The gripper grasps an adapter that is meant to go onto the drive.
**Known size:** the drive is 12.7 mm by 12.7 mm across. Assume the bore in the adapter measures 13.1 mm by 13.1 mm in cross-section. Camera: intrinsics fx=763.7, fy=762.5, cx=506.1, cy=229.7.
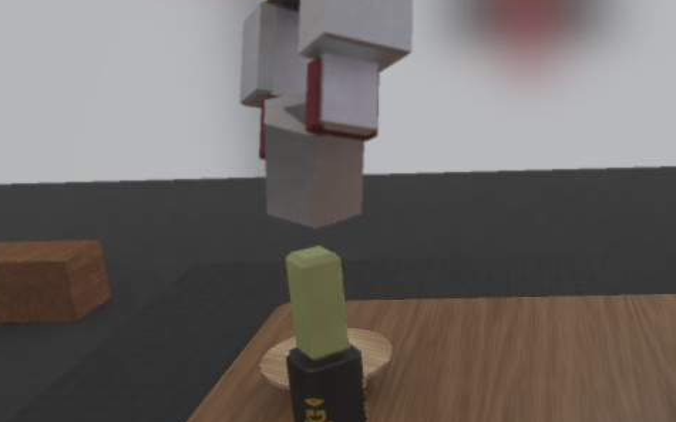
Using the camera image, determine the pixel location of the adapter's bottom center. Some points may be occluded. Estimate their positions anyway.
(314, 201)
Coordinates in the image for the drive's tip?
(312, 252)
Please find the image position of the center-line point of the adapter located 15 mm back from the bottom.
(314, 156)
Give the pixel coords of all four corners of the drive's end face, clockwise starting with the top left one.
(288, 252), (320, 244), (335, 252), (303, 260)
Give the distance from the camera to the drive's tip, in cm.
23.9 cm
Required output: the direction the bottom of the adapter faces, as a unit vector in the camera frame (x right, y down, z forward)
[-0.14, 0.84, 0.53]
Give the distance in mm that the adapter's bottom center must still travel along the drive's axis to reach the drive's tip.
15.9 mm
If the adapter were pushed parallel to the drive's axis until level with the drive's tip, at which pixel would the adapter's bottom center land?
(319, 251)
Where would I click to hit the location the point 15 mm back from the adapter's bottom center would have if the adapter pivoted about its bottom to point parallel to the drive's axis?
(308, 151)
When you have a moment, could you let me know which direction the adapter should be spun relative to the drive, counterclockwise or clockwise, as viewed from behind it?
Clockwise
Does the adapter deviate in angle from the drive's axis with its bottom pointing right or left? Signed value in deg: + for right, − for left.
-5
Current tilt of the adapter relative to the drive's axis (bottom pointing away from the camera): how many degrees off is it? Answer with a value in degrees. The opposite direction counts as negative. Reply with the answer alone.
17
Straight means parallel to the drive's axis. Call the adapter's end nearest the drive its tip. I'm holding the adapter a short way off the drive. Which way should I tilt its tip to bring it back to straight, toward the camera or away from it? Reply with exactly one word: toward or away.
toward
